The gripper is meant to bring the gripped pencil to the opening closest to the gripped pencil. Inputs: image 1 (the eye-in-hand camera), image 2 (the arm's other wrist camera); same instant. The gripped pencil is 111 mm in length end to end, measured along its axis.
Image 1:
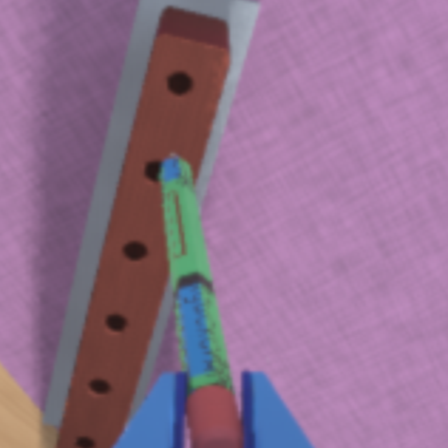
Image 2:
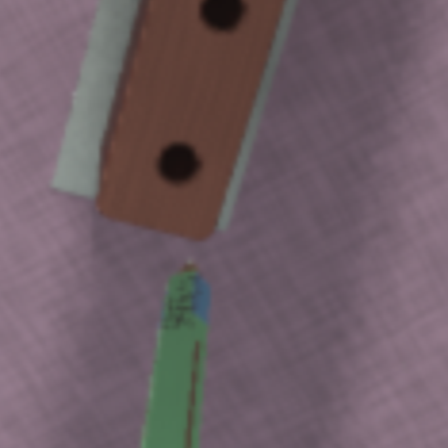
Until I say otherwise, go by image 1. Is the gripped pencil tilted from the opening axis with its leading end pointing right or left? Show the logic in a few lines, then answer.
Leading end at [172, 154]
50 mm back along its center line: [186, 244]
If it were straight, that would be at [161, 258]
The difference has a component of 22.7 px right
At about 5.25 px/mm, that's 22.7 / 5.25 = 4.3 mm
Its back end leans asin(4.3 / 50) = 5° that way, so its leading end points left
Answer: Left
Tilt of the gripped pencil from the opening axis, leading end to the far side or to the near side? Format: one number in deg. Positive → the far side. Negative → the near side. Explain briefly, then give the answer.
Leading end at [172, 154]
50 mm back along its center line: [186, 244]
If it were straight, that would be at [161, 258]
The difference has a component of 15.5 px to the near side
At about 4.52 px/mm, that's 15.5 / 4.52 = 3.4 mm
Its back end leans asin(3.4 / 50) = 4° that way, so its leading end points to the far side
Answer: 4
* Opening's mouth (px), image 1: [179, 84]
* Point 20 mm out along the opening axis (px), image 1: [176, 108]
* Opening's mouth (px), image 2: [178, 164]
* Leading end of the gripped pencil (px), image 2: [191, 260]
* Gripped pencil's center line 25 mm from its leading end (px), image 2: [182, 334]
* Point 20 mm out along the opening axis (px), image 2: [183, 196]
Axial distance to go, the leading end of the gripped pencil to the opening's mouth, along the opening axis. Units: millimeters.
Hard to tell at this size: roughly 32 to 59 mm. A closer look would settle it.
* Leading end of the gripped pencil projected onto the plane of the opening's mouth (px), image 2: [178, 164]
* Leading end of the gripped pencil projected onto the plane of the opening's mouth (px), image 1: [179, 84]
